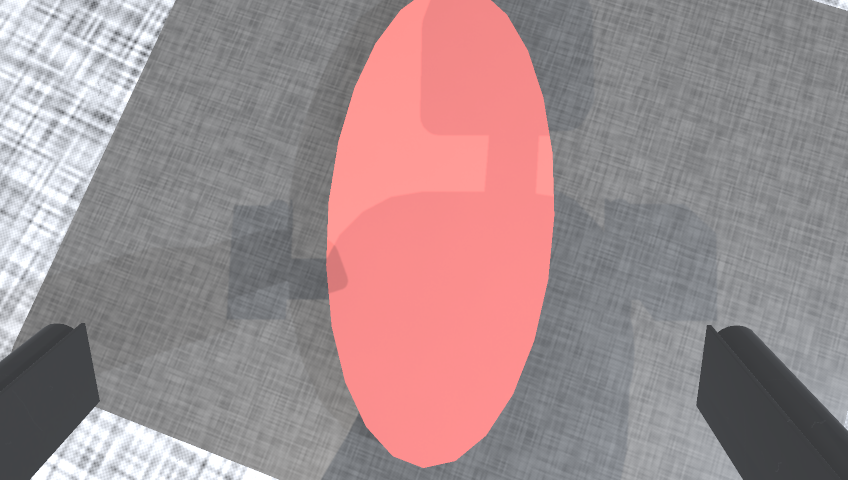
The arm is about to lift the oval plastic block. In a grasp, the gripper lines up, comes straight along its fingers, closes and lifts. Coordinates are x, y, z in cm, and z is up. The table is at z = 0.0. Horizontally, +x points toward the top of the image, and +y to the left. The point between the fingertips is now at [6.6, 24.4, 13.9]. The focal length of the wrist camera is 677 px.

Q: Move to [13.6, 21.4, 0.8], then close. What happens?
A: A finger hits the oval plastic block on the way in.
